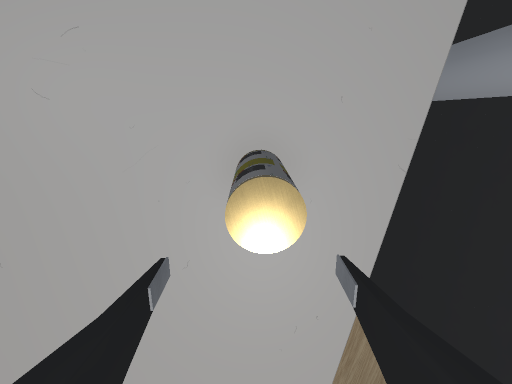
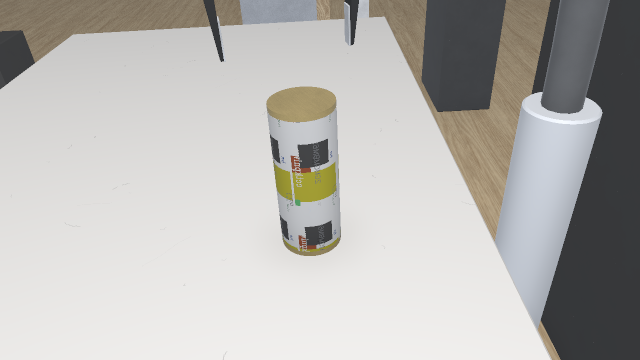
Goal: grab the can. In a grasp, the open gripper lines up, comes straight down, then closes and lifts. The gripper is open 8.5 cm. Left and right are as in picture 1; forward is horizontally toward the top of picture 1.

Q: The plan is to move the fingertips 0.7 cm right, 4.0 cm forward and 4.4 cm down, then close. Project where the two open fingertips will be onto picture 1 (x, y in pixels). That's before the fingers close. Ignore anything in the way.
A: (195, 172) and (331, 170)

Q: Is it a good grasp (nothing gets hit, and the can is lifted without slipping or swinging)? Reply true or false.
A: false
